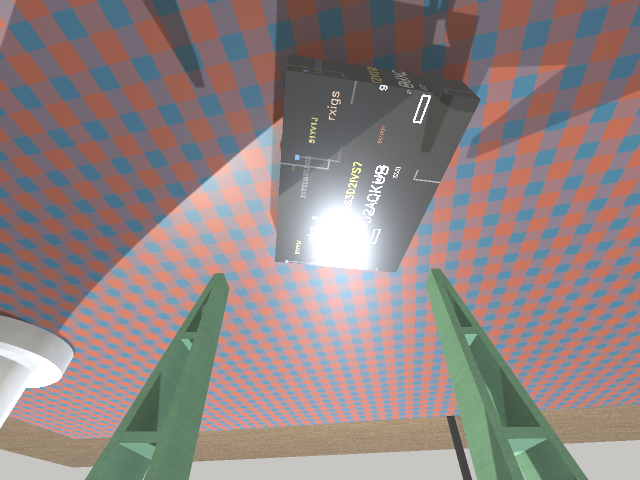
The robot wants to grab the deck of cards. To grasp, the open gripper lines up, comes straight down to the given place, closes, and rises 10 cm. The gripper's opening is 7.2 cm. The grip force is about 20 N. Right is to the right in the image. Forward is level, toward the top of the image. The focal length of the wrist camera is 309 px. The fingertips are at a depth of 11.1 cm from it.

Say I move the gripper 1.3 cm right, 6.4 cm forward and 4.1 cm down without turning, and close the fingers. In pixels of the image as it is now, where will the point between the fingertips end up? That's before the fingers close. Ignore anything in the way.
(368, 42)

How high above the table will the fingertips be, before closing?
0.9 cm

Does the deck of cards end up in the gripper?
No.

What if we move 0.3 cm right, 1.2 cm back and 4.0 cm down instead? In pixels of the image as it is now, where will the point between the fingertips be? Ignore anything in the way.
(331, 228)

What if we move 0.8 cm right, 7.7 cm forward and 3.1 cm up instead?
(416, 62)

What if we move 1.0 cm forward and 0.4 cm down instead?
(326, 249)

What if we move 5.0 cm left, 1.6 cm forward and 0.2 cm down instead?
(172, 242)

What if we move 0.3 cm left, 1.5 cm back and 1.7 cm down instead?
(317, 268)

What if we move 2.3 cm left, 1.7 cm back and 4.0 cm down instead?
(278, 236)

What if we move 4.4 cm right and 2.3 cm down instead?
(433, 234)
